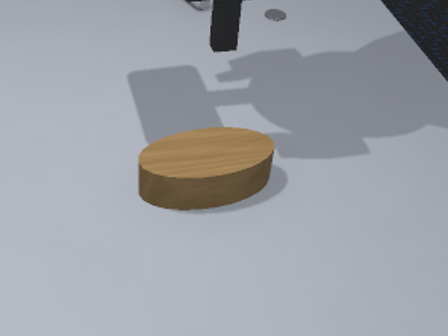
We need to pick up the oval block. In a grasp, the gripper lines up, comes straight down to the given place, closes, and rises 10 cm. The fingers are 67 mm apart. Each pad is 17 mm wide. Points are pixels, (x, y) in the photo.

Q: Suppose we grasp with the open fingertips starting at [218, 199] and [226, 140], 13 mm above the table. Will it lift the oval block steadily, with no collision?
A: Yes.
